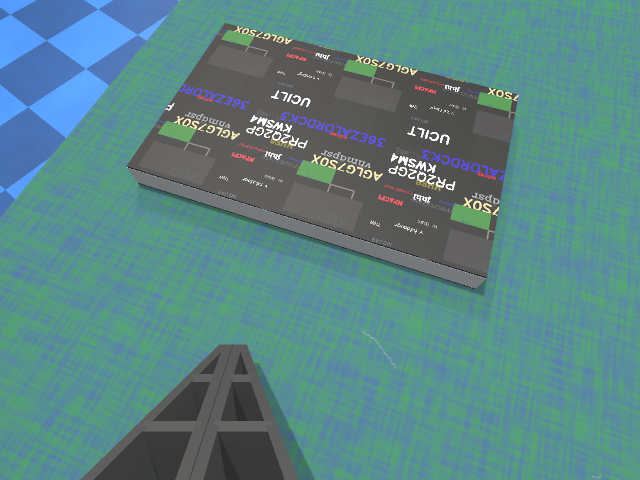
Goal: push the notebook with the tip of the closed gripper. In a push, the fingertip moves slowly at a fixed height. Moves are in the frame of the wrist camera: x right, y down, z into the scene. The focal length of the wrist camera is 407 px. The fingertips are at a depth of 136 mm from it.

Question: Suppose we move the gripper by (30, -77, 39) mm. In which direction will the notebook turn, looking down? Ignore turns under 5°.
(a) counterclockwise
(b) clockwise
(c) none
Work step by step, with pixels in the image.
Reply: The push goes from (235, 362) to (323, 154).
In the image, it goes mostly up.
The center of mass is at (332, 138).
The push's line passes through the center of mass.
Pushing up, through the center of mass, slides it with almost no turn.
Answer: c
